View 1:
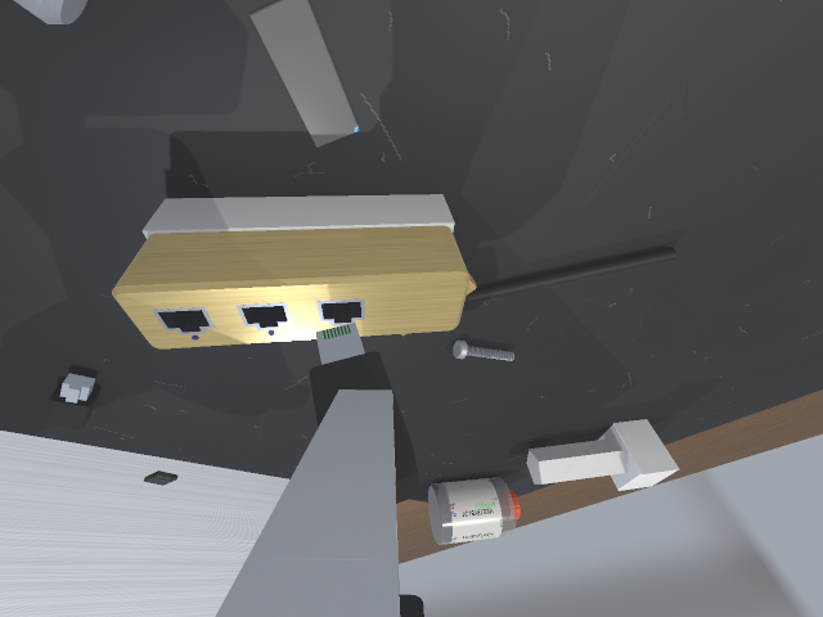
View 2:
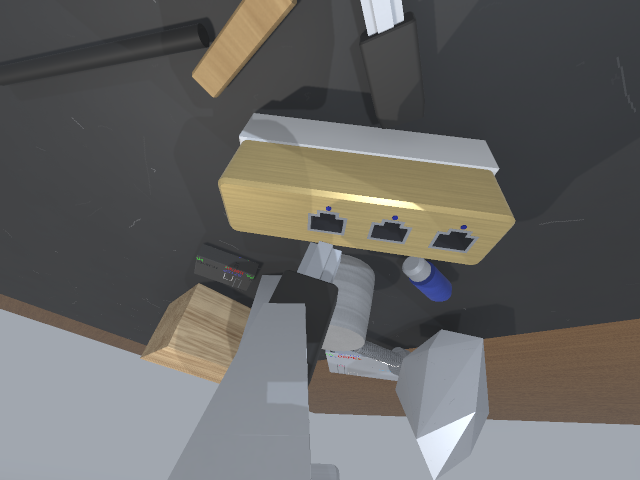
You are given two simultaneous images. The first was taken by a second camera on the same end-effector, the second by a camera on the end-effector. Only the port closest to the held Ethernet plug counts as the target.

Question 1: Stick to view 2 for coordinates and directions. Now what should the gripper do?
Swing the held Ethernet plug's back end 11° to the right and 4° nearer to the camera, pivoting on its tip. Twist it 3° clockwise, as seen from its back end. Shift the held Ethernet plug 1.3 mm to the left and 1.9 mm nearer to the camera. Then push it straight in.
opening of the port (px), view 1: (341, 310)
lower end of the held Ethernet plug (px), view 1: (337, 334)
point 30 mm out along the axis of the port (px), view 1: (341, 393)
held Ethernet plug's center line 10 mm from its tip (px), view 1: (343, 359)
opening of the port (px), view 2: (326, 224)
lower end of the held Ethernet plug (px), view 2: (325, 251)
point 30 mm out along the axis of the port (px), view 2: (315, 293)
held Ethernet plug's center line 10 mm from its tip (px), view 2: (316, 274)
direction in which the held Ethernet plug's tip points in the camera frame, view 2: [0.34, -0.75, 0.57]
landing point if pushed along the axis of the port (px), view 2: (329, 228)
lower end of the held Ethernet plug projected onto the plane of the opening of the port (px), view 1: (337, 306)
